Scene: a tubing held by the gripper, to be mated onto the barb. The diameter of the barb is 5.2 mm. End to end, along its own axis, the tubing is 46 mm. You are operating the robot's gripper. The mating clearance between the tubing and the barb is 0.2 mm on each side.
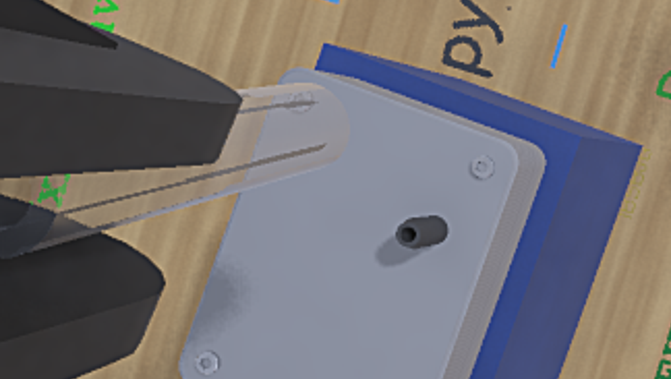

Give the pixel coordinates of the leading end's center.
[308, 126]
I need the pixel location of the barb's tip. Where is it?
[408, 234]
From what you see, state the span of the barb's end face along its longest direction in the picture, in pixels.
25
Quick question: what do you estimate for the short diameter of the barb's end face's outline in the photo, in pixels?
25
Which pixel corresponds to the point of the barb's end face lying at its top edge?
[407, 222]
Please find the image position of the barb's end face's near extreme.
[420, 233]
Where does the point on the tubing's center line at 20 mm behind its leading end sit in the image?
[205, 146]
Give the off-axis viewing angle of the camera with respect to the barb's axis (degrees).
19.2
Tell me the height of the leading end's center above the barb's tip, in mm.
61.5
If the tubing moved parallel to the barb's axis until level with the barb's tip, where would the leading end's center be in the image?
[471, 139]
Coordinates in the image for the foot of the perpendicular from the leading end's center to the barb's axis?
[213, 269]
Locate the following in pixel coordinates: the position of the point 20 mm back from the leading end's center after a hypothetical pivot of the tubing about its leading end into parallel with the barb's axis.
[211, 118]
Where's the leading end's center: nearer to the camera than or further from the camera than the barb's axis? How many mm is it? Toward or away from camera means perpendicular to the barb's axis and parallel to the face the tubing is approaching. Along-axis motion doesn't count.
11.2 mm nearer
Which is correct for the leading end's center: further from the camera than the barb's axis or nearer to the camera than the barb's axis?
Nearer
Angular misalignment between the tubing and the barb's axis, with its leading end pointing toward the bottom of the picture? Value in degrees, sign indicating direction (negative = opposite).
-7.2
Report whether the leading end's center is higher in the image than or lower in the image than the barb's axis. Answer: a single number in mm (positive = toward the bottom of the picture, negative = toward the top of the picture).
-14.8
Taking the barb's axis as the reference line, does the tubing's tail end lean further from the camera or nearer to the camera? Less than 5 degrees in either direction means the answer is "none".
none
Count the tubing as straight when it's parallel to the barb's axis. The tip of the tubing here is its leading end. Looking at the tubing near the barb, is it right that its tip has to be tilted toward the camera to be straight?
No
